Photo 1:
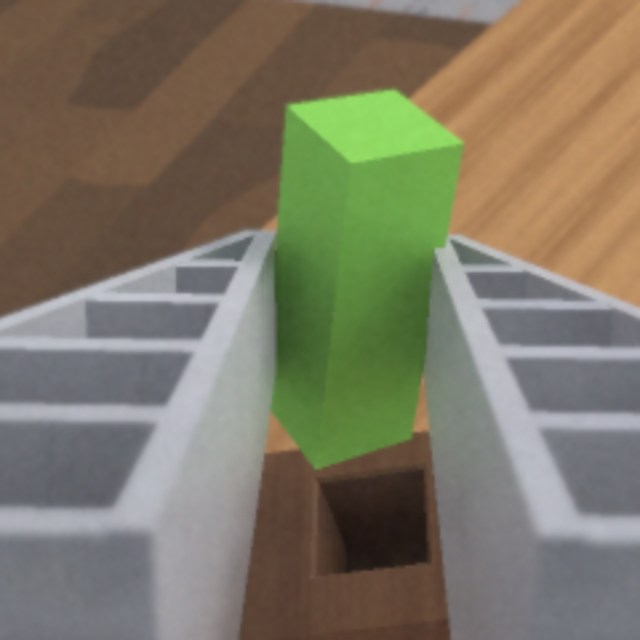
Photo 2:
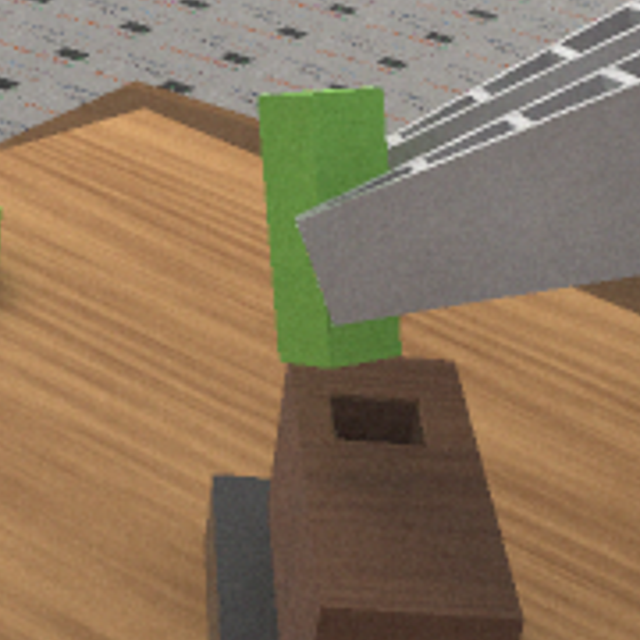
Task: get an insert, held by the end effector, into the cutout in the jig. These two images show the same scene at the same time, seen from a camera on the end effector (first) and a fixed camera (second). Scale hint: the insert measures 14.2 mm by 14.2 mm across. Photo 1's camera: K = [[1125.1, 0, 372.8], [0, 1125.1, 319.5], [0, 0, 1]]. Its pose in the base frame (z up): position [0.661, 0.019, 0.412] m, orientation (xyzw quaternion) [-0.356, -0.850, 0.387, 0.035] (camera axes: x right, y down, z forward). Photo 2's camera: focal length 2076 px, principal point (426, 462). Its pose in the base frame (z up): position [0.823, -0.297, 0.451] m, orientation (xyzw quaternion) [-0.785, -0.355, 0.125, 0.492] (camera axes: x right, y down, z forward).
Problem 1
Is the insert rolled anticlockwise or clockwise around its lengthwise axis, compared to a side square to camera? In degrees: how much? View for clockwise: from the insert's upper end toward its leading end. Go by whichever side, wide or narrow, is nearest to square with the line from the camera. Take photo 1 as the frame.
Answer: anticlockwise, 34°

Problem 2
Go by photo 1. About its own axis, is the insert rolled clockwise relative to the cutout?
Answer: no

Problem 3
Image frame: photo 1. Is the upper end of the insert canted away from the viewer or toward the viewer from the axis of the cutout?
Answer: away

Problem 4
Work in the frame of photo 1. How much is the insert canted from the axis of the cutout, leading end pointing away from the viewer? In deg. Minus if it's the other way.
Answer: -4

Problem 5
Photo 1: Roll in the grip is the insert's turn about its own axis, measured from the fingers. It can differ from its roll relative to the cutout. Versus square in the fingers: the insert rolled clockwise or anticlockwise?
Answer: anticlockwise

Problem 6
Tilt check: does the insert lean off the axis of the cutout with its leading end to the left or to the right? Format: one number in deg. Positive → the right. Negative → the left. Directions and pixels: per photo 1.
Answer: -21

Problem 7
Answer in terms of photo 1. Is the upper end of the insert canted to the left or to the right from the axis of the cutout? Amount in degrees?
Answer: right, 21°

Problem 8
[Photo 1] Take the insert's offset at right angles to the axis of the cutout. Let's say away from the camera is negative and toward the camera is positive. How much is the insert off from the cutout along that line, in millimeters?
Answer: -8.3 mm

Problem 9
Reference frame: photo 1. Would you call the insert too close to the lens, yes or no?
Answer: No
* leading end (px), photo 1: (336, 420)
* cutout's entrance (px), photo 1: (370, 519)
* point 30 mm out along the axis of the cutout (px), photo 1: (313, 372)
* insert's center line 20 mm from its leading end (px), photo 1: (352, 294)
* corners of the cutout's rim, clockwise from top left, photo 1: (317, 481), (423, 466), (427, 560), (314, 574)
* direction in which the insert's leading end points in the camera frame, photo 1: [-0.11, 0.81, 0.57]
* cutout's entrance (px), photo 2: (378, 419)
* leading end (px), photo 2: (340, 358)
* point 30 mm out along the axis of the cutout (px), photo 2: (405, 254)
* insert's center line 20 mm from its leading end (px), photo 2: (330, 235)
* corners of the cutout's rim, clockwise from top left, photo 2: (330, 394), (417, 401), (427, 445), (337, 437)
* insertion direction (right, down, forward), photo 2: [-0.15, 0.86, 0.48]
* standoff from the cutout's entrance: 11.6 mm
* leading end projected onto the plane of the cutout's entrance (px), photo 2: (330, 420)
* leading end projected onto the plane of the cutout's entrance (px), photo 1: (356, 472)
